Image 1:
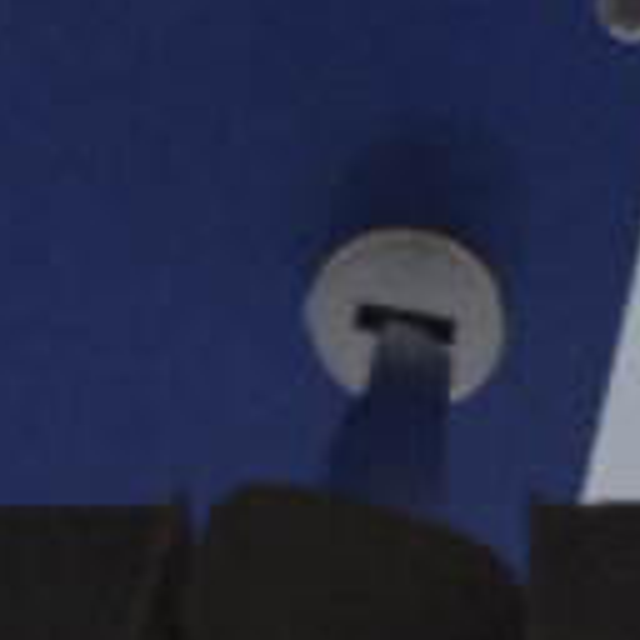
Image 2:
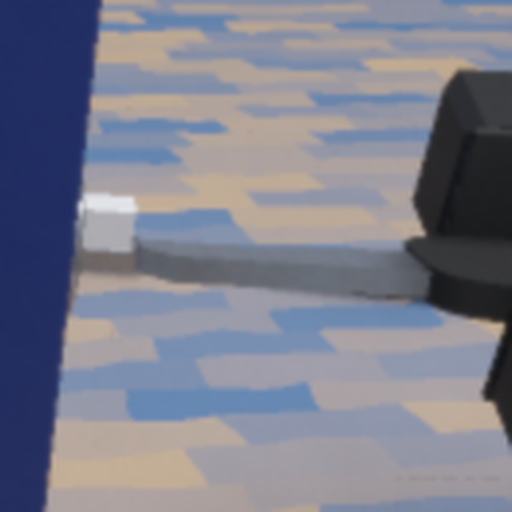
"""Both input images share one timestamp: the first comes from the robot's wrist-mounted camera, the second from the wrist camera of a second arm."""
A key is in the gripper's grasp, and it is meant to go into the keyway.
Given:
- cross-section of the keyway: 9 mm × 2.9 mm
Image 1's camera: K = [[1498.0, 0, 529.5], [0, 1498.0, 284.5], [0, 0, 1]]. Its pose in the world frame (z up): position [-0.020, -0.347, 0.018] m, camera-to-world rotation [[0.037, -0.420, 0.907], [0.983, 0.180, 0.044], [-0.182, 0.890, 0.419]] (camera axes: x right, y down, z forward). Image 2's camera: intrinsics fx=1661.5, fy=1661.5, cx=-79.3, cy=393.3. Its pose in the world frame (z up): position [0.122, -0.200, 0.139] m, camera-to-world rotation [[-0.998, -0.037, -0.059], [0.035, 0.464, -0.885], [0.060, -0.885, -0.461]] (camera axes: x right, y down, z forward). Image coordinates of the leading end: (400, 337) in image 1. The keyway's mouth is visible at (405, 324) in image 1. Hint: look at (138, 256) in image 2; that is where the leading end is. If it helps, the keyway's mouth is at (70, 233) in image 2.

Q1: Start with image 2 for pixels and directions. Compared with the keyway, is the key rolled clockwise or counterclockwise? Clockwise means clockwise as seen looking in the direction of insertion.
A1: clockwise
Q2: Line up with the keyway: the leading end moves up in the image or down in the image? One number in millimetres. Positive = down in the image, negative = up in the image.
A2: -2.0
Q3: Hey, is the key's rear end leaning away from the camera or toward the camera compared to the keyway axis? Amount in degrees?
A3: toward, 2.3°
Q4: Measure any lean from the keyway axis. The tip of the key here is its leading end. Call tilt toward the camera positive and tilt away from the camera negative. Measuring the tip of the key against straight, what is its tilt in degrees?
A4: -2.3°
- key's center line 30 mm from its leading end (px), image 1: (367, 546)
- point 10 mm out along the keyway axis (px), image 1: (392, 377)
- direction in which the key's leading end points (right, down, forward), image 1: [-0.01, -0.43, 0.90]
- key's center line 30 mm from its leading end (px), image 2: (438, 274)
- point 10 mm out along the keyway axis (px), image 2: (171, 237)
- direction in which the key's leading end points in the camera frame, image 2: [-1.00, -0.06, -0.02]
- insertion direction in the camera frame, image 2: [-1.00, -0.04, -0.06]
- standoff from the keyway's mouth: 7.0 mm
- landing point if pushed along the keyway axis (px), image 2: (68, 254)
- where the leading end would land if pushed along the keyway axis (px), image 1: (409, 302)
